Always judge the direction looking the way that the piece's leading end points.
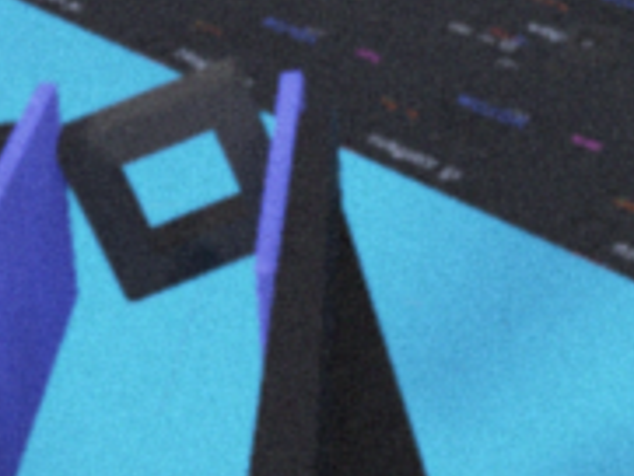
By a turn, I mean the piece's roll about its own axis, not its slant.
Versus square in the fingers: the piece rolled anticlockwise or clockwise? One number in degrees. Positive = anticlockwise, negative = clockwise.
17
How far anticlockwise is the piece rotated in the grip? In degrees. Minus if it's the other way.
17
